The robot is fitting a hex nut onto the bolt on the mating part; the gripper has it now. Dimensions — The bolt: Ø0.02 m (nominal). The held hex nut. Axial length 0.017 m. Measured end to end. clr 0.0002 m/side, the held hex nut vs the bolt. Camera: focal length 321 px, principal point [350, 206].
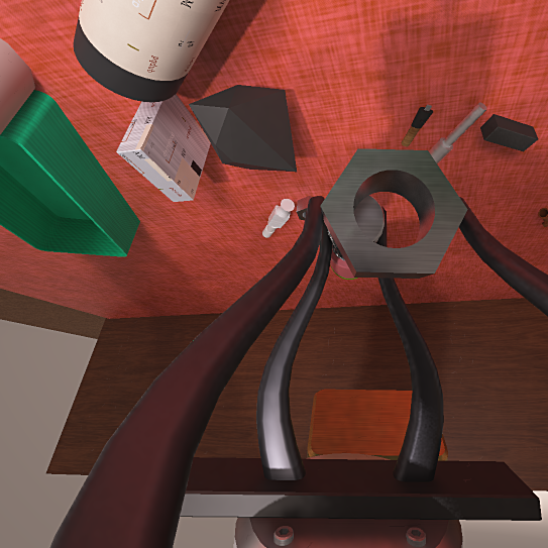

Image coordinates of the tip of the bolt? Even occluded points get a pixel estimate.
[355, 217]
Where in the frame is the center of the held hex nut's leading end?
[385, 223]
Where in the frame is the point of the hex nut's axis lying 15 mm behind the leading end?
[393, 209]
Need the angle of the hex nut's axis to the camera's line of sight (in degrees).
15.5°
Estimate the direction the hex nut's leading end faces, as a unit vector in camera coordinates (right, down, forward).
[-0.02, 0.29, 0.96]
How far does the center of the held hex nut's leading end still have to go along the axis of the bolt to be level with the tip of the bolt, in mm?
Unclear when looking along the axis: probably 0 to 10 mm. A side view would help.
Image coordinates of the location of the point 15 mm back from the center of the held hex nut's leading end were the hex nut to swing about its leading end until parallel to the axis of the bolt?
[393, 209]
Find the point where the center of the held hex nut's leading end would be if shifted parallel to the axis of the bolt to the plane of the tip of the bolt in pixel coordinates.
[382, 229]
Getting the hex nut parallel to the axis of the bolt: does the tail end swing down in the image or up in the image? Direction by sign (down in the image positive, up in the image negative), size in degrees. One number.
0.0
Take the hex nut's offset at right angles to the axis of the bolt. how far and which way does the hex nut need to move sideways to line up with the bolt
9 mm left
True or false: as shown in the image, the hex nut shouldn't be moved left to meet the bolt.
False
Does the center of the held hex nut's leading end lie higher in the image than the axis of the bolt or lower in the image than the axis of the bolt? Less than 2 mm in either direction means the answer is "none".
lower
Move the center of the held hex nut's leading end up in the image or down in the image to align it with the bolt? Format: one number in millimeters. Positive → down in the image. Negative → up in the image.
-4
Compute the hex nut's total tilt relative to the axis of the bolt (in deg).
0.0°
